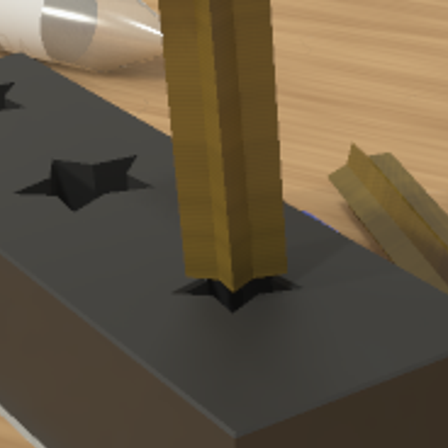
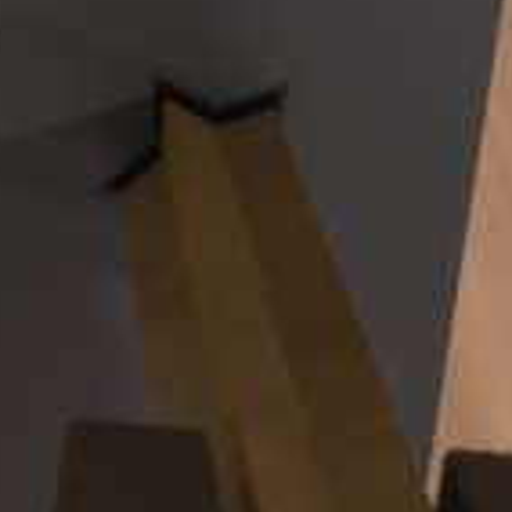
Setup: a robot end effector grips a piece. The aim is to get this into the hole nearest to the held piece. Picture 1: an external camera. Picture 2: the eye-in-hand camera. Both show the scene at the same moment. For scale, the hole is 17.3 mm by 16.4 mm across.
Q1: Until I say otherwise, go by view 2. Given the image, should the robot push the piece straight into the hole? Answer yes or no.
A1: Yes. It's lined up and straight, so slide it straight in.
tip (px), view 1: [237, 268]
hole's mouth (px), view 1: [238, 280]
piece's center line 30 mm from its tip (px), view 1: [221, 66]
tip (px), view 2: [210, 175]
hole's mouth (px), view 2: [208, 168]
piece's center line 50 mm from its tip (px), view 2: [291, 472]
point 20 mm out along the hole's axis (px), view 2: [234, 260]
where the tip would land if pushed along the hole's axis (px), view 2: [208, 166]
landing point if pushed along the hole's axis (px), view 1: [239, 281]
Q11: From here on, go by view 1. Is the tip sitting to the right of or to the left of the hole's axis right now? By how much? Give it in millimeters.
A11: right, 0.1 mm
